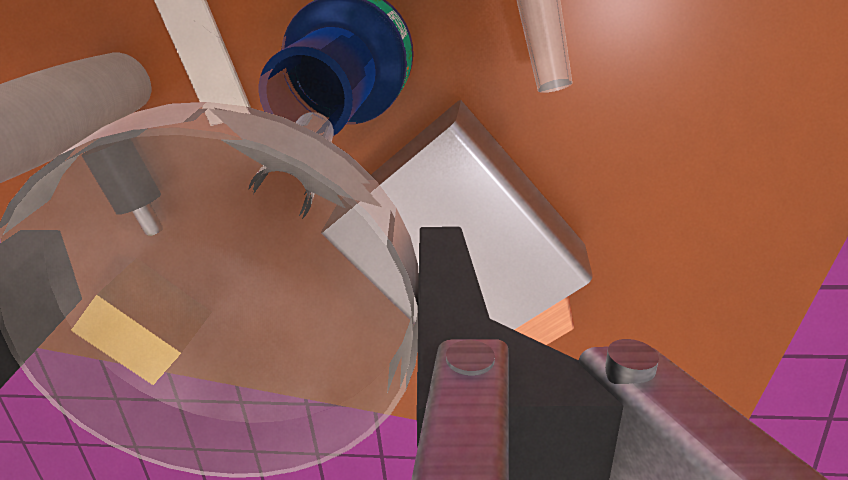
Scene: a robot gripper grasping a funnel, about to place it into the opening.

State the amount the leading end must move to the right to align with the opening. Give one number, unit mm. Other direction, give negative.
-1.6
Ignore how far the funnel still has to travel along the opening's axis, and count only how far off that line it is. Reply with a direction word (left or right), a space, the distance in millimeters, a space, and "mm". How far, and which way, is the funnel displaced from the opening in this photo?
right 1.6 mm
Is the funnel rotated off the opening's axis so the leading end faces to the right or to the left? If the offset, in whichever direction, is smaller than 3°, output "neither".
left
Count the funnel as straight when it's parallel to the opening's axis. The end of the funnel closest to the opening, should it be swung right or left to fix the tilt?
It should be swung right.
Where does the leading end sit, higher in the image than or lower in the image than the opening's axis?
lower
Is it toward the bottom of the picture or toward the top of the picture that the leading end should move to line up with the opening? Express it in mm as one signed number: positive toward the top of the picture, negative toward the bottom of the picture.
8.3
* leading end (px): (314, 131)
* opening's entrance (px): (305, 96)
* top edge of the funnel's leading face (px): (312, 112)
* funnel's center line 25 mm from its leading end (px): (294, 168)
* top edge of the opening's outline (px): (301, 55)
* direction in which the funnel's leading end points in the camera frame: [0.00, -0.47, 0.88]
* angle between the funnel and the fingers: 0°
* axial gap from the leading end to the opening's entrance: 0.6 mm
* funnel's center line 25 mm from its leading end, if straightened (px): (280, 168)
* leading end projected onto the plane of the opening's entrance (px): (314, 130)
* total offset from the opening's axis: 8.5 mm
